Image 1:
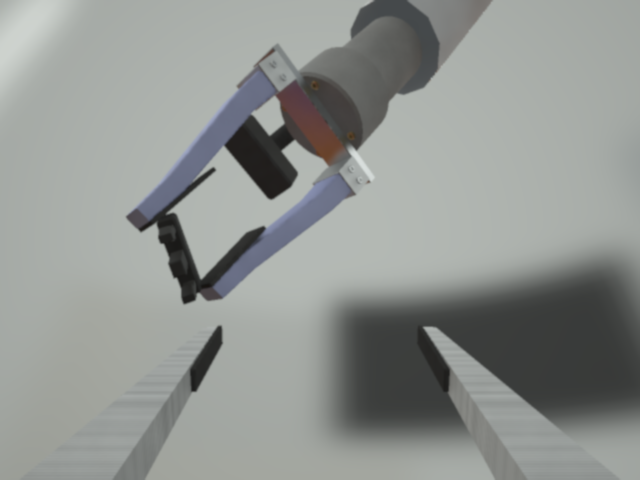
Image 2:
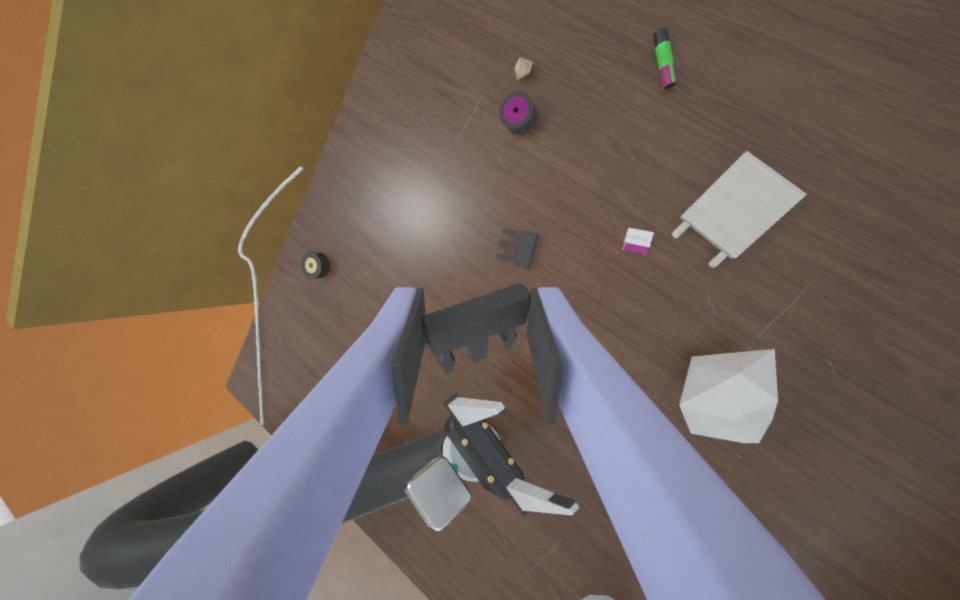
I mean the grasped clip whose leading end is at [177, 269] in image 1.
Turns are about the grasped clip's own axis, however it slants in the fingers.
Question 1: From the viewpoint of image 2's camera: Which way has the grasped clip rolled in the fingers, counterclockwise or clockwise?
Counterclockwise
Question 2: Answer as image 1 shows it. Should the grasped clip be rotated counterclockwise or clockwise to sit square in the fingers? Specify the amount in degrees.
Counterclockwise, 22.5°
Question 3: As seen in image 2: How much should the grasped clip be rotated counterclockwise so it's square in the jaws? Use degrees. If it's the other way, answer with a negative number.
-22.5
